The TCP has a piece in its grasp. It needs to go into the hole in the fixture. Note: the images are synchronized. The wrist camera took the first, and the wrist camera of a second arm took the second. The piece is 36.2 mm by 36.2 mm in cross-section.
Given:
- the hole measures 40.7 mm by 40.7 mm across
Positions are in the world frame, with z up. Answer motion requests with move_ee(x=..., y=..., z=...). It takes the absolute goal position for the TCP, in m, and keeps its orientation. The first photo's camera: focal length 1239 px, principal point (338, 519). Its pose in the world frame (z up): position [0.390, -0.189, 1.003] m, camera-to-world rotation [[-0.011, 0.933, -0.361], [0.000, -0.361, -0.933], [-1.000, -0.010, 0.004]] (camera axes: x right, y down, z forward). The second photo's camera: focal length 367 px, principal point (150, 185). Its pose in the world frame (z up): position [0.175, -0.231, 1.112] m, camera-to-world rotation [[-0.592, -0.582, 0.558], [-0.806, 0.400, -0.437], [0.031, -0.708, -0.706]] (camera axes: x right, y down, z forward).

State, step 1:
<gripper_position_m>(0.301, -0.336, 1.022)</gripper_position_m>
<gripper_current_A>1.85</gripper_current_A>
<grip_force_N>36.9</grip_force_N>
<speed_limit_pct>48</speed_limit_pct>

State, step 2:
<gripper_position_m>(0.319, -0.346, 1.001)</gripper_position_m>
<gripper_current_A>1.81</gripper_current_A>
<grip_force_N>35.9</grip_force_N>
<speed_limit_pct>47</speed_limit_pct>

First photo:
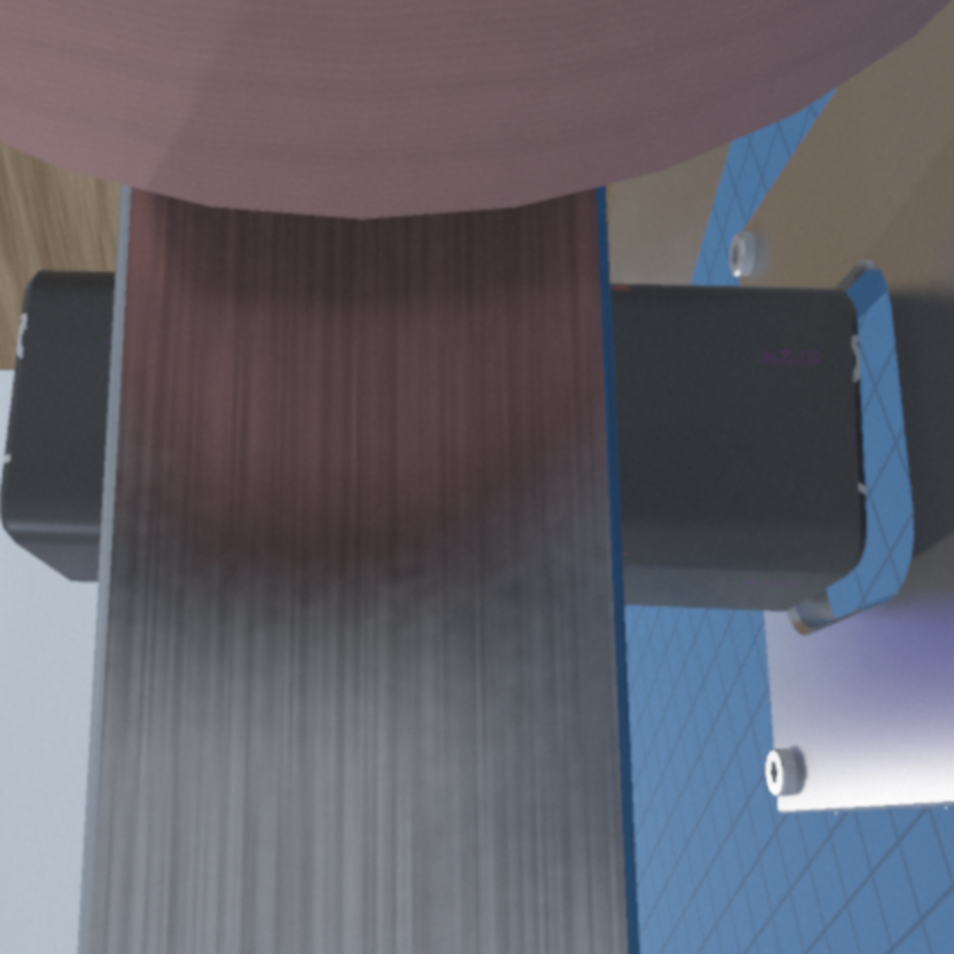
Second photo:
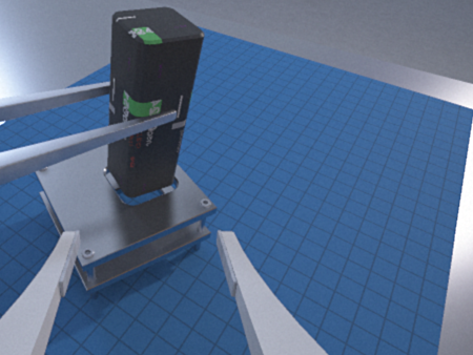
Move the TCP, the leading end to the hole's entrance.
move_ee(x=0.319, y=-0.346, z=0.999)

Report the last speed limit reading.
47%

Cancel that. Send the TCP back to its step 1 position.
move_ee(x=0.301, y=-0.336, z=1.022)
